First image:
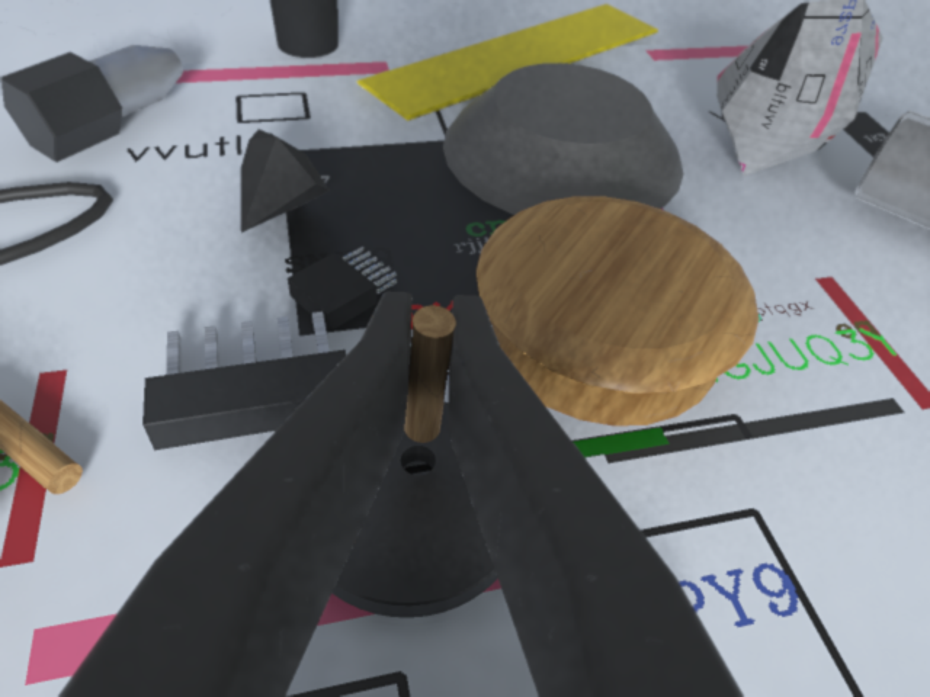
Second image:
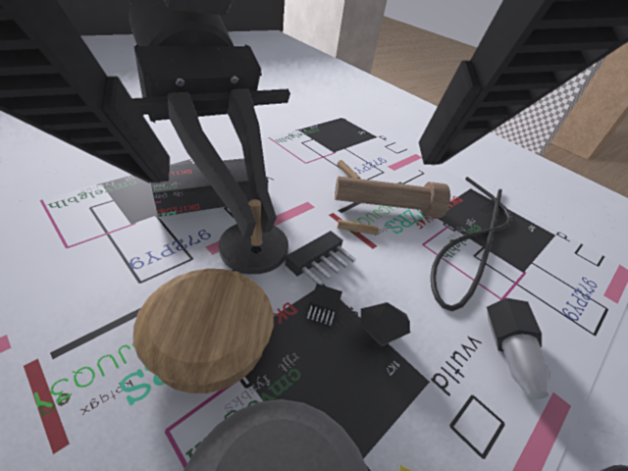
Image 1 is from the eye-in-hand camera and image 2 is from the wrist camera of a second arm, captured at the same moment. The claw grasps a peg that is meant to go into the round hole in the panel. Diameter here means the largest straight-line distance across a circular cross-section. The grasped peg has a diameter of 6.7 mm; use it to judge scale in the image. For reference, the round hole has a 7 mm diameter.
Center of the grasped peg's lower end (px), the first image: [422, 427]
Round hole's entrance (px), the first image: [418, 460]
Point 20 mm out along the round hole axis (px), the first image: [420, 397]
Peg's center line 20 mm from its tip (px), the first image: [429, 361]
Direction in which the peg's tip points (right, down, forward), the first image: [-0.11, 0.64, 0.76]
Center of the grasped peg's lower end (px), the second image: [256, 242]
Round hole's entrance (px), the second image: [256, 249]
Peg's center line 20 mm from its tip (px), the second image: [255, 217]
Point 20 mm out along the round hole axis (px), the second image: [256, 226]
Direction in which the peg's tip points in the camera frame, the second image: [-0.08, 0.74, 0.66]
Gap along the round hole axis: 0.0084 m
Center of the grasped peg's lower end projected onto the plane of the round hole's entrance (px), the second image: [256, 251]
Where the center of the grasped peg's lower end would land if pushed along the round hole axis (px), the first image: [421, 452]

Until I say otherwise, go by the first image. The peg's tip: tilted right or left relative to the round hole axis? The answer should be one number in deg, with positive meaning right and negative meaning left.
-2

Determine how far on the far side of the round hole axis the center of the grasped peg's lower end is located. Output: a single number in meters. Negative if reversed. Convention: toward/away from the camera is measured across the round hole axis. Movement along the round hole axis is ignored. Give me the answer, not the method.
0.0019

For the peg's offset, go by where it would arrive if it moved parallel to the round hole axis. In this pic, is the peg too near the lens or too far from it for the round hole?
Too far
